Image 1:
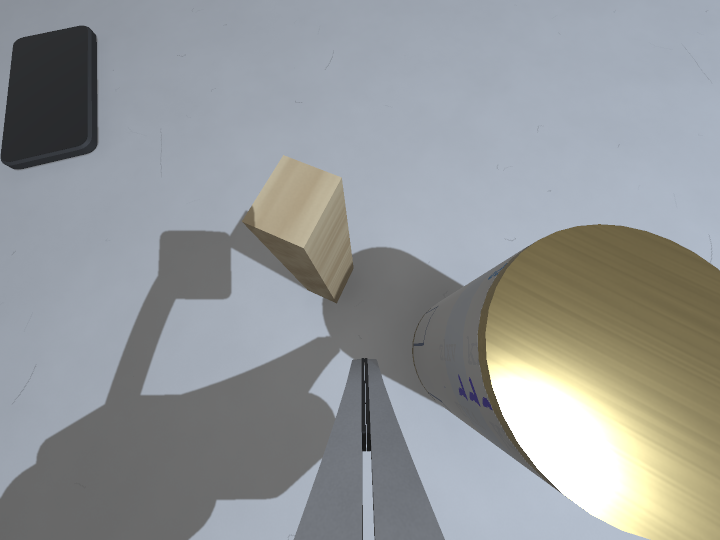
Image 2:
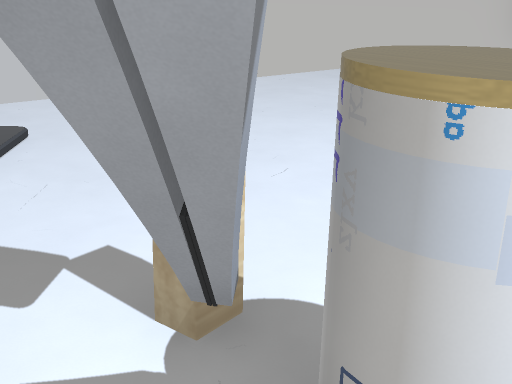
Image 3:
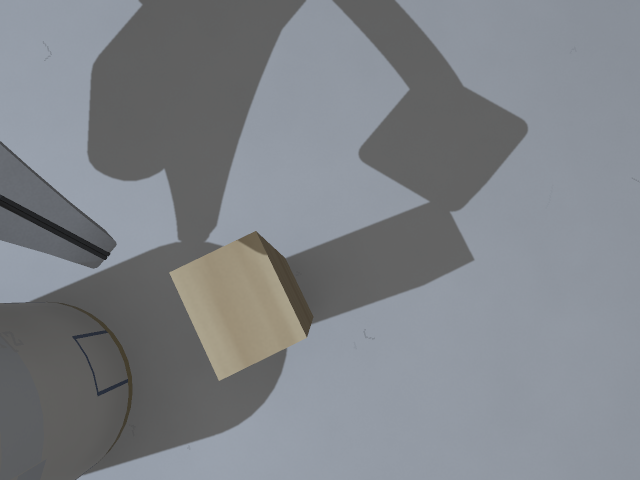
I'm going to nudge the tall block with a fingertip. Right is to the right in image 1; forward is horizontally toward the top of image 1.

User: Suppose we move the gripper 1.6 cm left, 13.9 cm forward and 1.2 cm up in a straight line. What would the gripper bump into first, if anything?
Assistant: The tall block
